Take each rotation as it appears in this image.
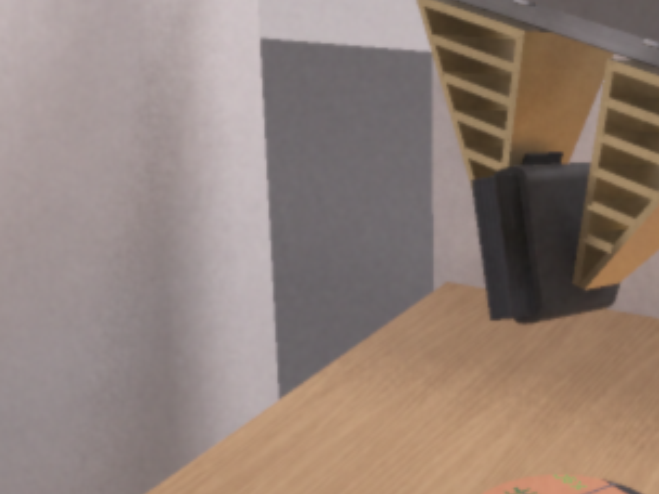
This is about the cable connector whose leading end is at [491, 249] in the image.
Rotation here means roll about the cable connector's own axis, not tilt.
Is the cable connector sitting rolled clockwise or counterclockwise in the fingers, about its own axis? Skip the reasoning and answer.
counterclockwise
